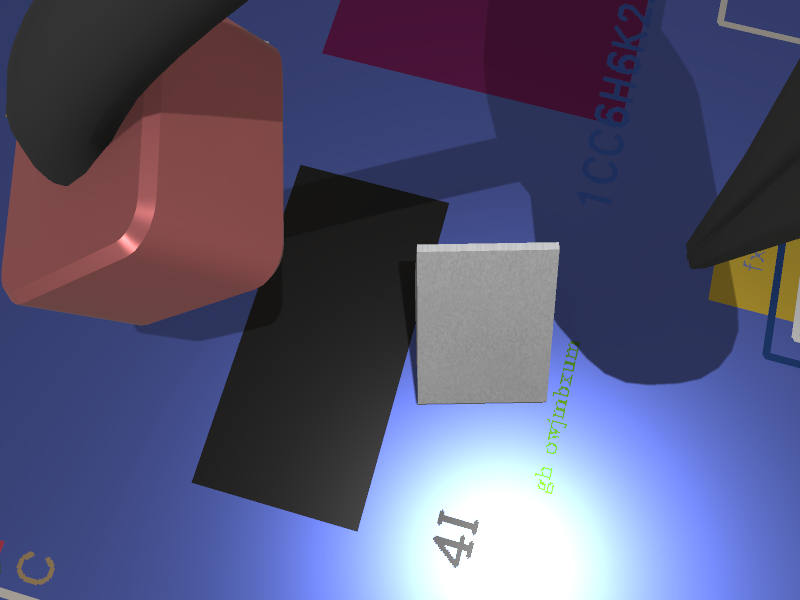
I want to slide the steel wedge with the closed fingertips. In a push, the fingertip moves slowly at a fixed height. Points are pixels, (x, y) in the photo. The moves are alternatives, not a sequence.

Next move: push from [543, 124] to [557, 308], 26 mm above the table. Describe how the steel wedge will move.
It slides, and turns clockwise by about 40° (seen from above).

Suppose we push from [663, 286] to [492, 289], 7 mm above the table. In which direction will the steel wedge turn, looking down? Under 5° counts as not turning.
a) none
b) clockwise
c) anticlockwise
c

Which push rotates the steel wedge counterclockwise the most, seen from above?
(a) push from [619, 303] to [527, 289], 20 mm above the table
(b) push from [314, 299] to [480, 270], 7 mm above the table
(a)
